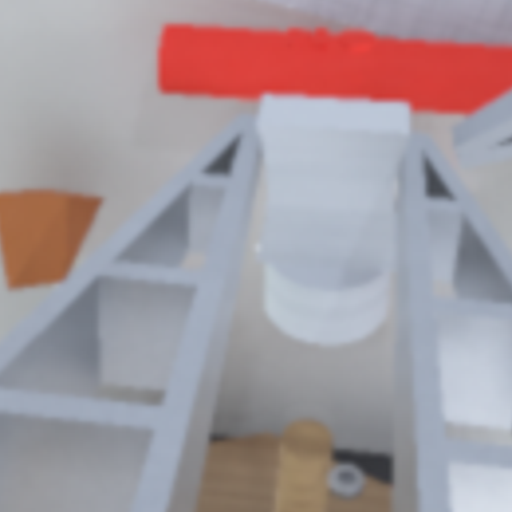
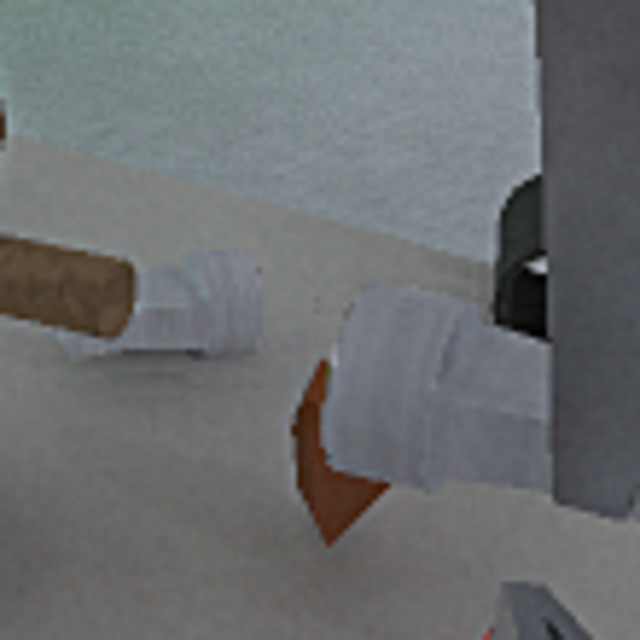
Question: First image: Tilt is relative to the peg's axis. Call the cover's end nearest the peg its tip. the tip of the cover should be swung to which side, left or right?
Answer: left

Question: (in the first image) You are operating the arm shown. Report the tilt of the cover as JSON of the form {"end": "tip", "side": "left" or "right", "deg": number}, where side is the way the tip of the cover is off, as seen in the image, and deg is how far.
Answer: {"end": "tip", "side": "right", "deg": 2.9}

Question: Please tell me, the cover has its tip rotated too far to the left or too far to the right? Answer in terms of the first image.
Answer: Too far to the right.

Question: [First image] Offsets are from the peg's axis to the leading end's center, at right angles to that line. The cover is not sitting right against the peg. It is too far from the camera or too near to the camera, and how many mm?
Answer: Too far from the camera, by 1.9 mm.

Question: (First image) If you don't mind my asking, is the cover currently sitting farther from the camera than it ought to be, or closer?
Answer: farther
